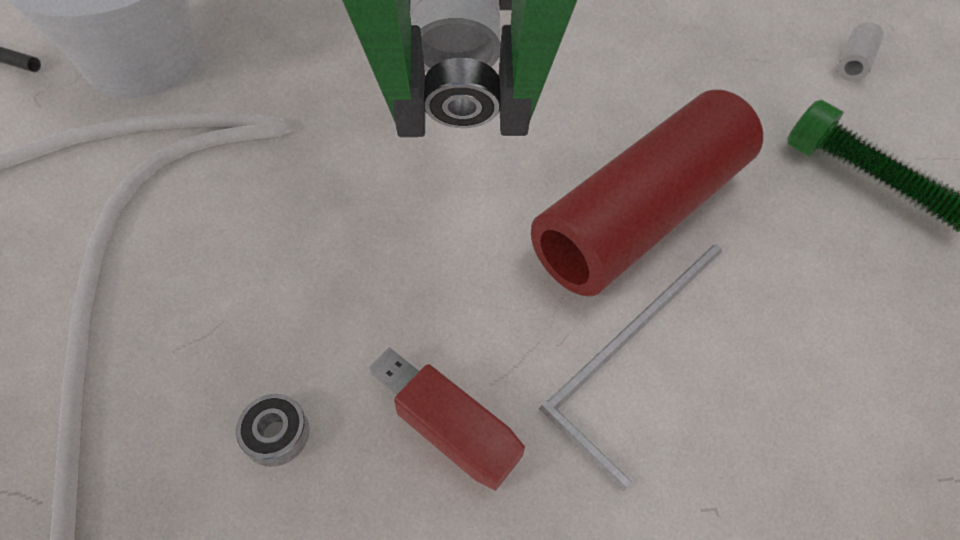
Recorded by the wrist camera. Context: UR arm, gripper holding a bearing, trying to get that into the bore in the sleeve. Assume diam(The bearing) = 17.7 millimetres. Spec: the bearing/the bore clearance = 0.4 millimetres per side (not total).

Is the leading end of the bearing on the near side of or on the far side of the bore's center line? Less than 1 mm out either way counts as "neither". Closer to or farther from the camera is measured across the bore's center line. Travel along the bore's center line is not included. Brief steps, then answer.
Leading end at (462, 82), bore at (455, 50)
Gap along the axis ≈ 10.4 mm
Pushed straight in, it lands at (461, 46)
Its miss has a component of 3.9 px to the near side
Scale that way ≈ 2.79 px/mm
Offset = 3.9 / 2.79 = 1.4 mm
Final answer: Near side
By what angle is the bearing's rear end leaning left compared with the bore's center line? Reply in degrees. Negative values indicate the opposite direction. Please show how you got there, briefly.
Leading end at (462, 82)
10 mm back along its center line: (461, 119)
If it were straight, that would be at (463, 119)
The difference has a component of 1.4 px left
At about 4.39 px/mm, that's 1.4 / 4.39 = 0.3 mm
Its rear end leans asin(0.3 / 10) = 2° that way, so its leading end points right
Final answer: 2
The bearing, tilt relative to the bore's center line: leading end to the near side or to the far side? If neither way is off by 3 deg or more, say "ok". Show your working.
If it were straight, the bearing would be seen about 54° from end-on
It's seen about 53° from end-on
Its rear end leans 54 - 53 = 1° to the near side, so its leading end points to the far side
Final answer: ok
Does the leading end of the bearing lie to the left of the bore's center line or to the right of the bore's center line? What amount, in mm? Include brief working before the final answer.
Leading end at (462, 82), bore at (455, 50)
Gap along the axis ≈ 10.4 mm
Pushed straight in, it lands at (461, 46)
Its miss has a component of 6.4 px right
Scale that way ≈ 4.17 px/mm
Offset = 6.4 / 4.17 = 1.5 mm
Final answer: 1.5 mm right
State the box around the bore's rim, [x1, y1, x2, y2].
[417, 23, 493, 74]
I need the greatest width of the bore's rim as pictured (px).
77
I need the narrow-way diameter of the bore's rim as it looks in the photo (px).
51
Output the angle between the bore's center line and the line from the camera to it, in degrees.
51
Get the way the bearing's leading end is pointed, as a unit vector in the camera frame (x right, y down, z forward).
[0.01, -0.94, 0.35]
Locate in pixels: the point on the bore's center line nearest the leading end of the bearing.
(456, 86)
